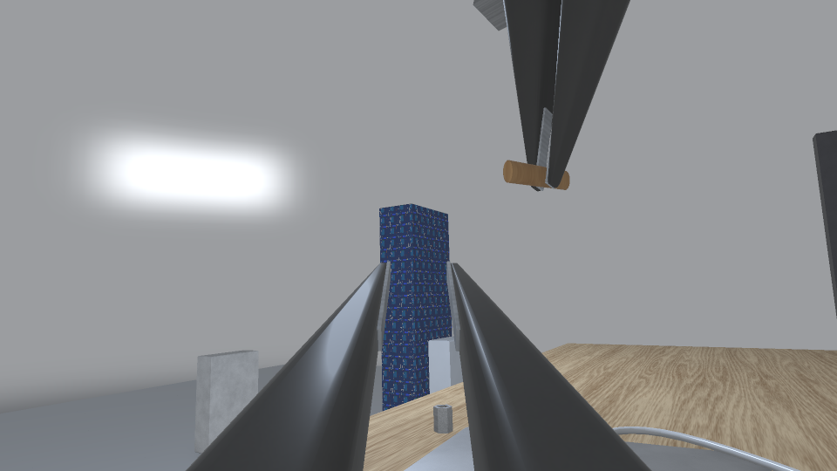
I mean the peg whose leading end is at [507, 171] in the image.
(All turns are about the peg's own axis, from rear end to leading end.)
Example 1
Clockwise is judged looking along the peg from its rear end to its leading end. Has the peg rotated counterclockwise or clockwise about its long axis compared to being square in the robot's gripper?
counterclockwise

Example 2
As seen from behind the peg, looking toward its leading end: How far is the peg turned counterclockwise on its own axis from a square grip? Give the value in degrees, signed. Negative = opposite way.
+7

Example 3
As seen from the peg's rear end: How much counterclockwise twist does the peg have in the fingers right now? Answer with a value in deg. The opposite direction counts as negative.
+7

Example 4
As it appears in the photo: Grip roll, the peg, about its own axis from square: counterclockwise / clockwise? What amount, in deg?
7° clockwise
